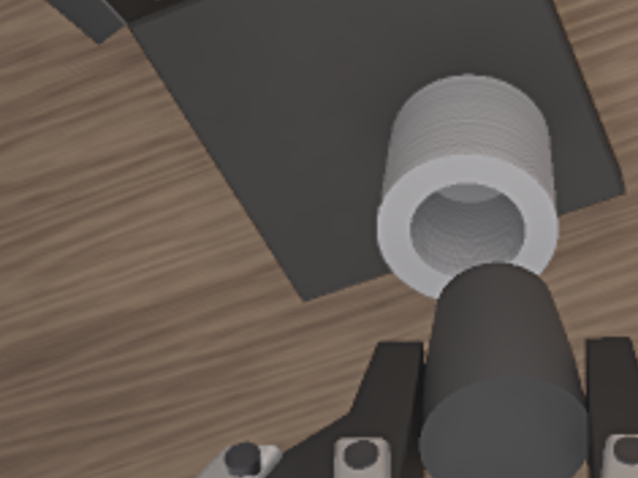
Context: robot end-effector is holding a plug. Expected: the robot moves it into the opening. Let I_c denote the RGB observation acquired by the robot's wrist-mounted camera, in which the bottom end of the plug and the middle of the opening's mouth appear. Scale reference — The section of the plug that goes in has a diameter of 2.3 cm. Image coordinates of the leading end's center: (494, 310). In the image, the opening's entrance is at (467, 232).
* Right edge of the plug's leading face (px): (553, 308)
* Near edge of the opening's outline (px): (468, 183)
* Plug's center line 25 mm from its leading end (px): (504, 419)
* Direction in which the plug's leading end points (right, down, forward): [-0.10, -0.50, 0.86]
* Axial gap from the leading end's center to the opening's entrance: 44.2 mm
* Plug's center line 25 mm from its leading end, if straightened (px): (495, 420)
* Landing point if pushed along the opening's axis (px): (494, 170)
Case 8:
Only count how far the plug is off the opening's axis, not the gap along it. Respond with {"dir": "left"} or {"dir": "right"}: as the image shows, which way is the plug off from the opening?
{"dir": "right"}
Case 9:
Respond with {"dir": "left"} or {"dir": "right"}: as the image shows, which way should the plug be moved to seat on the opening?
{"dir": "left"}
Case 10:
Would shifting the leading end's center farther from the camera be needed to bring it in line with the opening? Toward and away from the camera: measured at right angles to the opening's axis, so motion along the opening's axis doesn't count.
Yes
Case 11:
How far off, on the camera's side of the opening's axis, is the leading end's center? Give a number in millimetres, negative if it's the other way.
+15.0
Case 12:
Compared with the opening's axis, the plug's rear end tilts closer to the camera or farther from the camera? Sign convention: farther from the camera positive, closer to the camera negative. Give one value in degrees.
-1
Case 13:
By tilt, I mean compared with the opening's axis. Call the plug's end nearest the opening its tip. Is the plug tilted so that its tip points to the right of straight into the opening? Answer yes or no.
no
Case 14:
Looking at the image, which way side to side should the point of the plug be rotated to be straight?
Right
